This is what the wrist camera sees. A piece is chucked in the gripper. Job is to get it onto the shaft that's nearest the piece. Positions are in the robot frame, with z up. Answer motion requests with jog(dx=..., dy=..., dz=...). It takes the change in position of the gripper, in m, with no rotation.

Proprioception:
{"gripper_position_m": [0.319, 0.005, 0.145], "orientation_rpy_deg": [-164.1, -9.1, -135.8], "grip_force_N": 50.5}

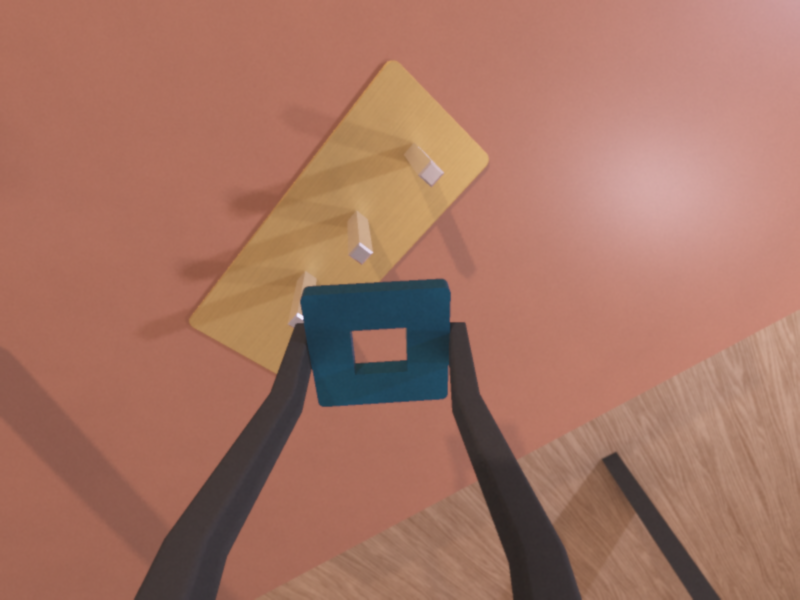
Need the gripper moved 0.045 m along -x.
jog(dx=-0.045, dy=0.000, dz=0.000)
